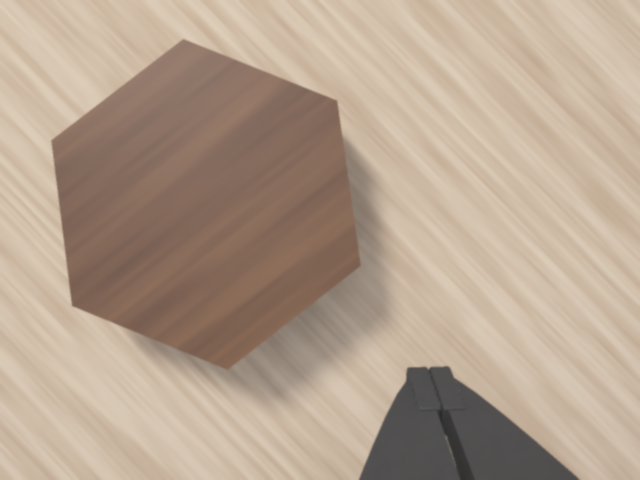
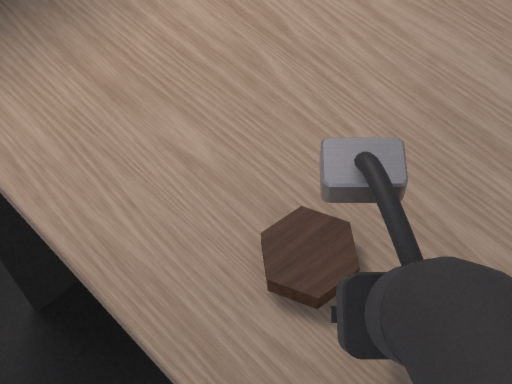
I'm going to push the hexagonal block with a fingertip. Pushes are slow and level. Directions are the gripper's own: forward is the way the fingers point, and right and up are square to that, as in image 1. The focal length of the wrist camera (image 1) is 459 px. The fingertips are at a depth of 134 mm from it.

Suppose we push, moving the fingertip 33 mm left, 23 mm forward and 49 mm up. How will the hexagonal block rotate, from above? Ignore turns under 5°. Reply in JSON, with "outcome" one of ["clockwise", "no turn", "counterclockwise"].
{"outcome": "counterclockwise"}
